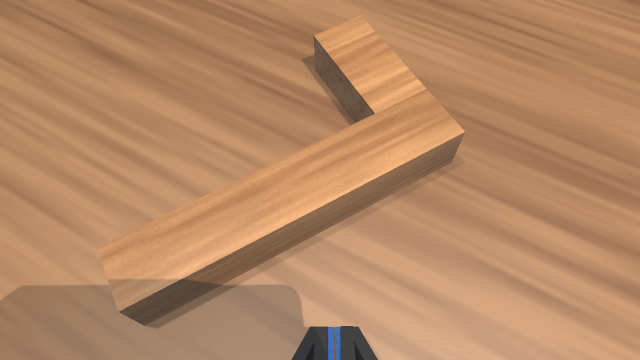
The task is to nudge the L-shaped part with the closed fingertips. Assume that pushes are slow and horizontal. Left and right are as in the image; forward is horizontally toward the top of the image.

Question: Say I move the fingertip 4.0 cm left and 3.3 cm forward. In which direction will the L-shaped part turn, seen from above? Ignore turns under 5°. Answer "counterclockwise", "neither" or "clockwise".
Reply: clockwise

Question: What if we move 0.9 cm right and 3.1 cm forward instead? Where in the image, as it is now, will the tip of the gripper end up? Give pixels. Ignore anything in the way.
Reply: (365, 225)
